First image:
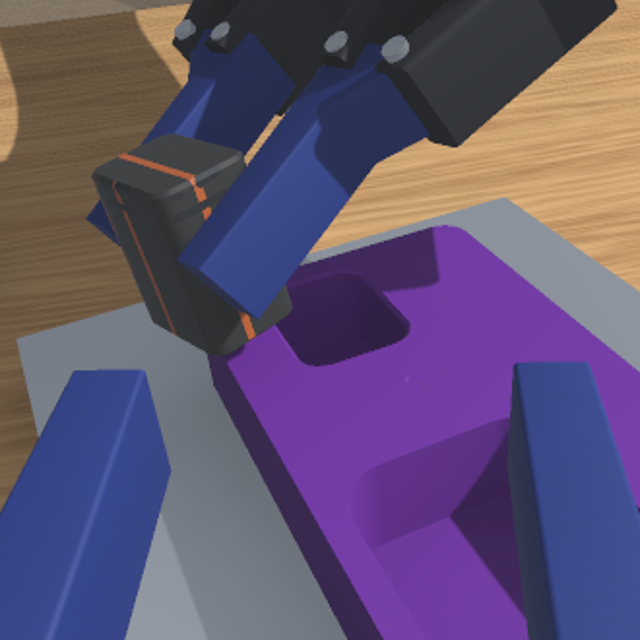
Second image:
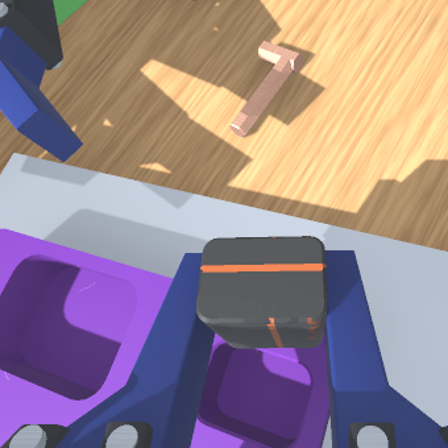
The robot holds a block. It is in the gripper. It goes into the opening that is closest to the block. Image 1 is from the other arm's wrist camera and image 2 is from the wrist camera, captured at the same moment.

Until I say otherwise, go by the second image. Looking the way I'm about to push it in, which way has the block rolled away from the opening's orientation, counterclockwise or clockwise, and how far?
Counterclockwise, 18°.
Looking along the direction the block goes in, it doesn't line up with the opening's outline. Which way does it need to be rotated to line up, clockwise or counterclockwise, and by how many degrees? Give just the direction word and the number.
clockwise 18
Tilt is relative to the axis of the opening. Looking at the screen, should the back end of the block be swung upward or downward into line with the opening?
downward
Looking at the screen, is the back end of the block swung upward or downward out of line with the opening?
upward
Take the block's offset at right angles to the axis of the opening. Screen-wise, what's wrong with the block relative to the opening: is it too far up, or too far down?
It's too far up on the screen.
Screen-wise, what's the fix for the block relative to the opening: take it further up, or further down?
Take it further down on the screen.
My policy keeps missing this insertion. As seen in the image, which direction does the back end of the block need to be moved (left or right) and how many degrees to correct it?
Left, 6 degrees
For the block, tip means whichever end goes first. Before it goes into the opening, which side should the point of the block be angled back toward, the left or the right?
It should be angled back toward the right.
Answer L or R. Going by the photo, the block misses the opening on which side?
R
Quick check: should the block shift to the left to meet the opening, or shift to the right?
It should shift to the left.
